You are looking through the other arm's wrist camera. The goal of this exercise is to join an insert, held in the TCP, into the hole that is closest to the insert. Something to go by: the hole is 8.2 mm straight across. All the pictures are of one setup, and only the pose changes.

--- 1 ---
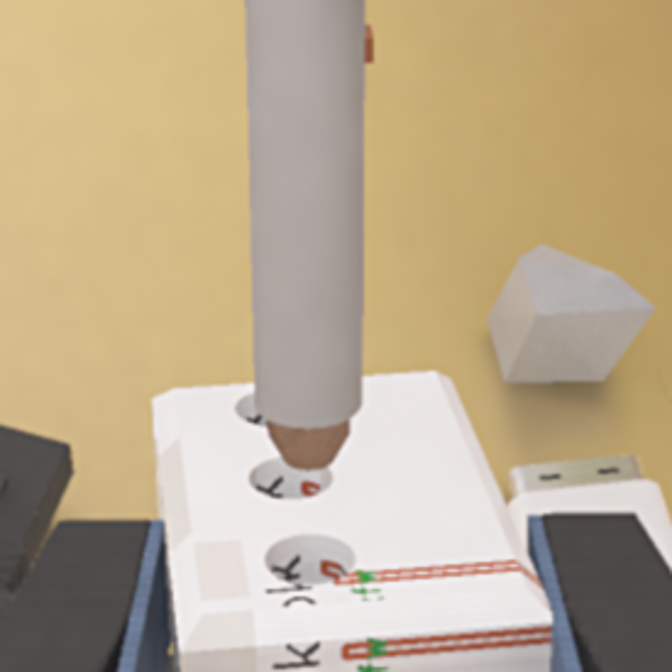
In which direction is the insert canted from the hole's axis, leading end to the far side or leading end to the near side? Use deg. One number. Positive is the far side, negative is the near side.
0

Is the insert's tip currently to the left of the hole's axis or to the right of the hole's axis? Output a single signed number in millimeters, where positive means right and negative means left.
0.0

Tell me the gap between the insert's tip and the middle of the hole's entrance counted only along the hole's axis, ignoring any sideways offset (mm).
10.4

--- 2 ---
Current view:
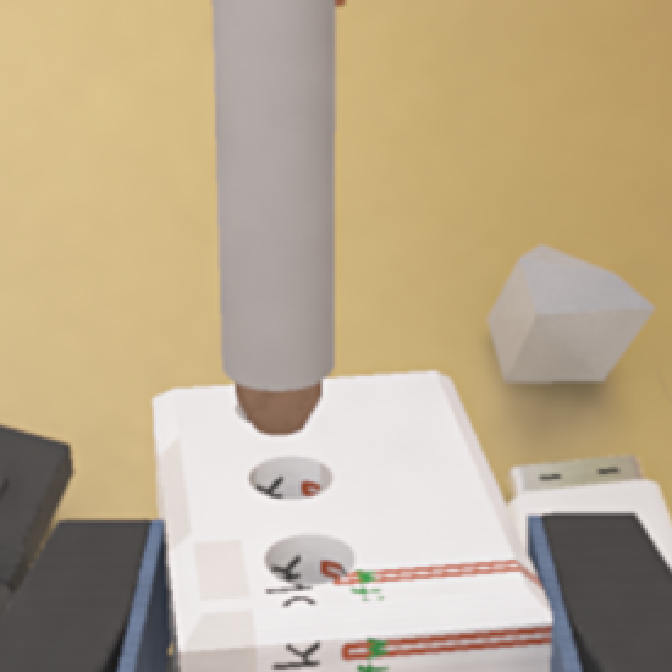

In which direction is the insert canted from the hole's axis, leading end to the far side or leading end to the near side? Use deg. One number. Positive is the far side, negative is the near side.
0

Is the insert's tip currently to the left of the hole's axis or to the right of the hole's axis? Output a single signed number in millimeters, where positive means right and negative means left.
-2.5

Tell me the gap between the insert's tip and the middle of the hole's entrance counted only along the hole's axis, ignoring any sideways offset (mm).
15.9

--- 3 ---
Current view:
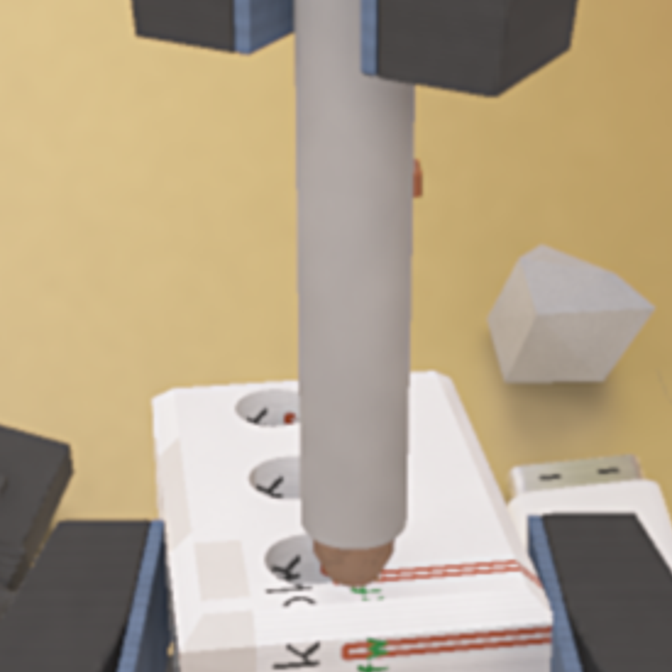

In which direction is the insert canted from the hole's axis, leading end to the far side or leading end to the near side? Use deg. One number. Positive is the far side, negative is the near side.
0

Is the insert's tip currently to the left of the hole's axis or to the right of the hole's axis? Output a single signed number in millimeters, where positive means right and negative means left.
3.8

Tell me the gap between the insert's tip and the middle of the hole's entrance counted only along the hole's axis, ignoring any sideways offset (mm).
0.1

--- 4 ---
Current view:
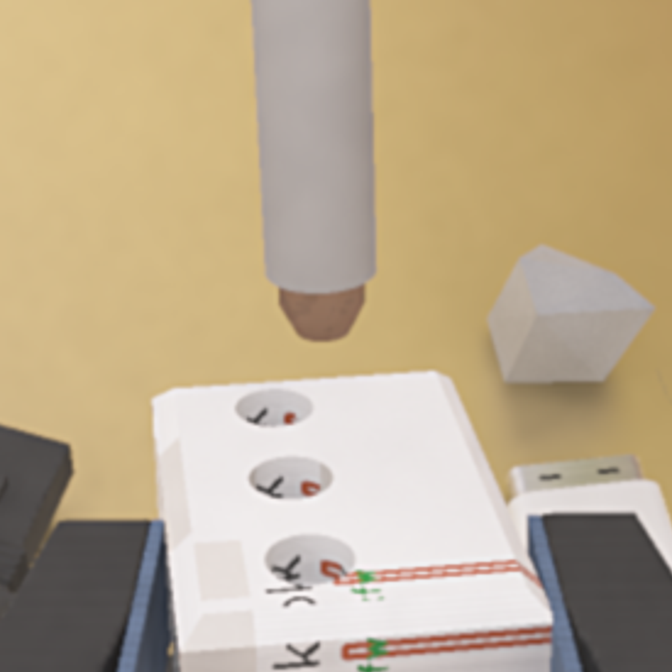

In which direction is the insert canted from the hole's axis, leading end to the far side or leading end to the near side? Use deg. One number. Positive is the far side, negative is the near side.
-1

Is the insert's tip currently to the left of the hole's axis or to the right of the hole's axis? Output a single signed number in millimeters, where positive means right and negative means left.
1.3

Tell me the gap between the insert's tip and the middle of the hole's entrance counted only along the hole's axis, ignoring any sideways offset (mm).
22.3

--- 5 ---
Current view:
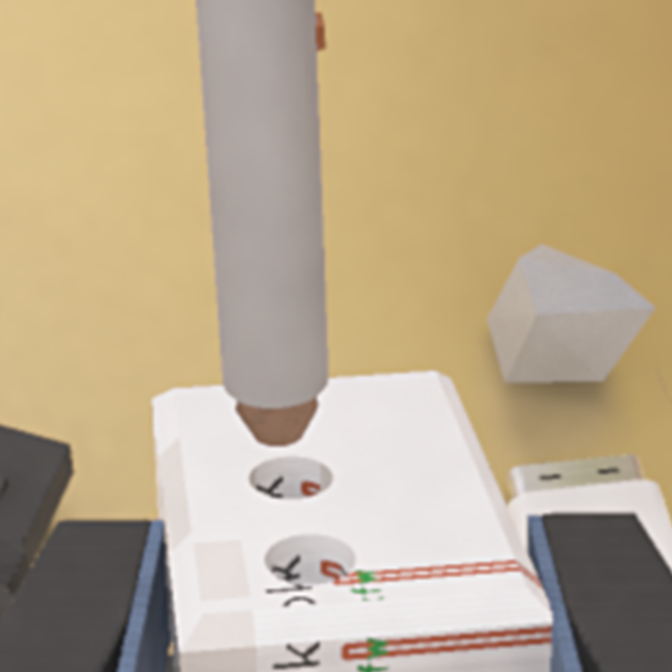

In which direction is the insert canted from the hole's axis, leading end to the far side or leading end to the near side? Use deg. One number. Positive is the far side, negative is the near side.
3

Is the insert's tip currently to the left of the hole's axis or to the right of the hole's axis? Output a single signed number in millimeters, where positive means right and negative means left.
-2.6

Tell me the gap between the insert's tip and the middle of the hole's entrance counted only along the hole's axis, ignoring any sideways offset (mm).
10.9

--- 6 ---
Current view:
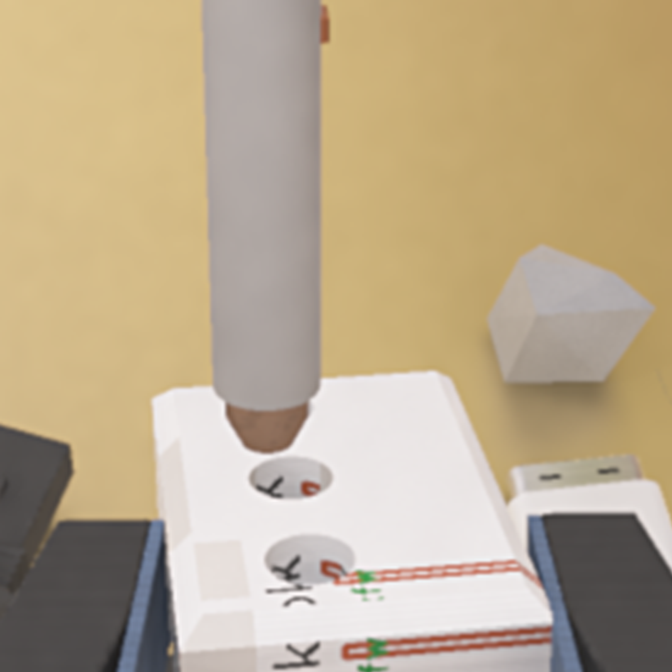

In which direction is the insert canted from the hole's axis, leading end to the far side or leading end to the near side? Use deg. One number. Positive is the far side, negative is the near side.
-1

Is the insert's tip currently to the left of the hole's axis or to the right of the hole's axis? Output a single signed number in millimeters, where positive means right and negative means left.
-3.5

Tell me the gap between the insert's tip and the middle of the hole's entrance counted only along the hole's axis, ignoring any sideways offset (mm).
11.7

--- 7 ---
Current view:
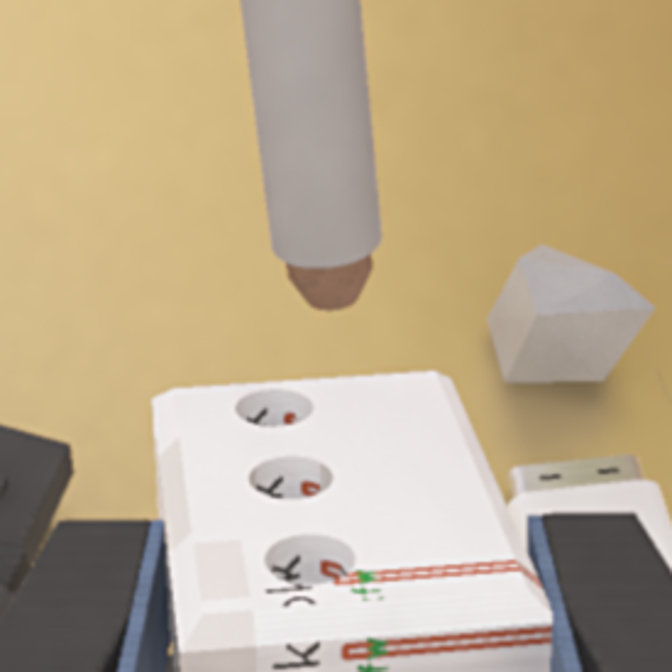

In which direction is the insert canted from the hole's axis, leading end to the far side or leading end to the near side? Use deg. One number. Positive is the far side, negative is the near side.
5

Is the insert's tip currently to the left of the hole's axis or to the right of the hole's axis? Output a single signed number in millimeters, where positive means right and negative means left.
2.1

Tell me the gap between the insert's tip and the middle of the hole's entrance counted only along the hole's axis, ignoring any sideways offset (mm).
24.2

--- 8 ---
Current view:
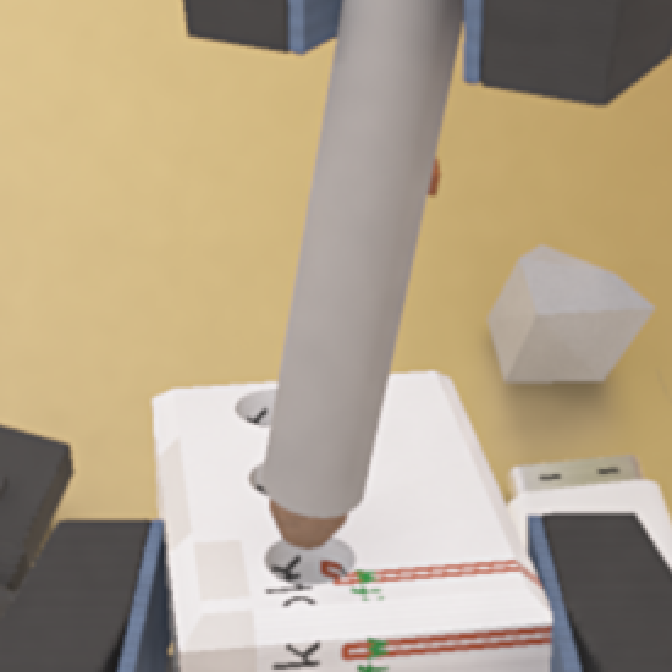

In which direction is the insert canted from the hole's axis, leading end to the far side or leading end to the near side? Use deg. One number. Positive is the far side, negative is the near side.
6

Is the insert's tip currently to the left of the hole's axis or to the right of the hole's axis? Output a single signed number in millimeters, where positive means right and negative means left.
-0.5

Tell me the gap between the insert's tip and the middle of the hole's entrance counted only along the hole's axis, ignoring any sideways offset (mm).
1.1
